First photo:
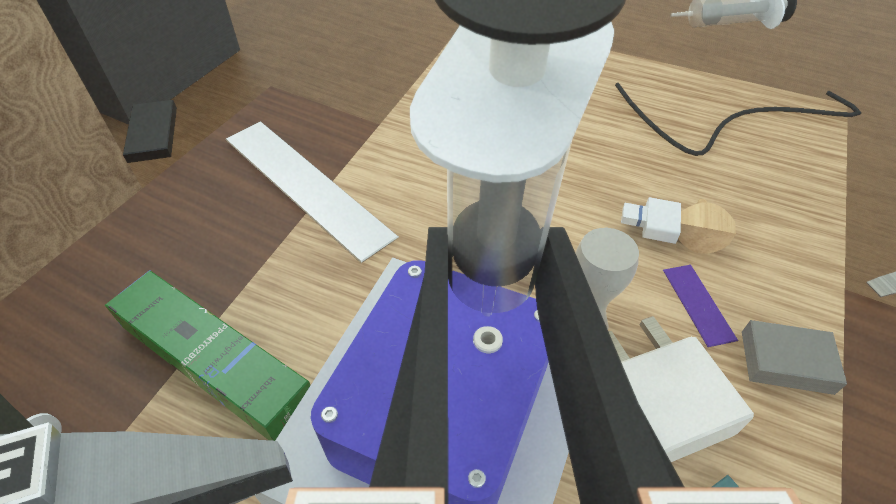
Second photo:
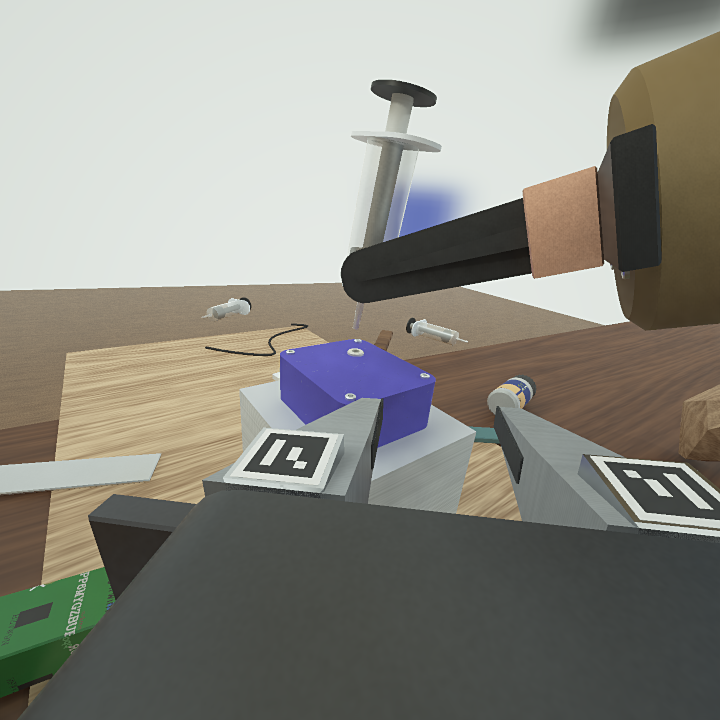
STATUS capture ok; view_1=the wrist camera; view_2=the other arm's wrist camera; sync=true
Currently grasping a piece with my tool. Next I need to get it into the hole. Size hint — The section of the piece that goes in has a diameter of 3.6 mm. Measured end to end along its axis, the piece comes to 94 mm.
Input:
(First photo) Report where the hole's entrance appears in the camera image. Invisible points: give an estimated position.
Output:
(488, 337)
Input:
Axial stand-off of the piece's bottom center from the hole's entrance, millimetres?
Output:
11.9 mm
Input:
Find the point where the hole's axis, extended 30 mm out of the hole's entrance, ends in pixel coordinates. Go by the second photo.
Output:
(360, 291)
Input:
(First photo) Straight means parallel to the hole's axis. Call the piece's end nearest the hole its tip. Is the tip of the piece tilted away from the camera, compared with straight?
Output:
Yes
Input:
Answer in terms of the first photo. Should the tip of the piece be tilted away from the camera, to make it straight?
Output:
No
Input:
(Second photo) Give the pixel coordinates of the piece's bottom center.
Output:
(355, 328)
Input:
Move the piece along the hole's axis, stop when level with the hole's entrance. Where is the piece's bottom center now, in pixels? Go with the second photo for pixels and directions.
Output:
(353, 351)
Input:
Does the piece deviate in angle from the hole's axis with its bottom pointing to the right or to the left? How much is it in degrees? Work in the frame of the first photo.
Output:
Left, 1 deg
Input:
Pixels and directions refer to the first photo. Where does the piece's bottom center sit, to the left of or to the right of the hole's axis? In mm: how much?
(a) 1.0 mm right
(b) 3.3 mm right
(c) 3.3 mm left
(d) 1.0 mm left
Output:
d
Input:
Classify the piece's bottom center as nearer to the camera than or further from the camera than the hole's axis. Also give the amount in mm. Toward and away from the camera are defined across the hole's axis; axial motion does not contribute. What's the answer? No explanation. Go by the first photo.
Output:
Further, 0.5 mm
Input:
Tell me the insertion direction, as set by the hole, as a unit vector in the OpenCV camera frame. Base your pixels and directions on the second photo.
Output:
[-0.08, 0.92, 0.38]
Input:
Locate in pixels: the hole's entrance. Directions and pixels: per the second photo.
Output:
(355, 351)
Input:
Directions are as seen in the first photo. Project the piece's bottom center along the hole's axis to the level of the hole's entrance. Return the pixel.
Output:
(484, 335)
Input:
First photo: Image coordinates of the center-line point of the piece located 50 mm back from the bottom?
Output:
(501, 192)
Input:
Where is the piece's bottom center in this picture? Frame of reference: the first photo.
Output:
(486, 311)
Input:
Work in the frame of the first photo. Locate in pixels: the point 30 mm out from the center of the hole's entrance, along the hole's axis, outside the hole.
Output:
(495, 271)
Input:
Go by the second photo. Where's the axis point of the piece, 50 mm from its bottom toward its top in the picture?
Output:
(377, 219)
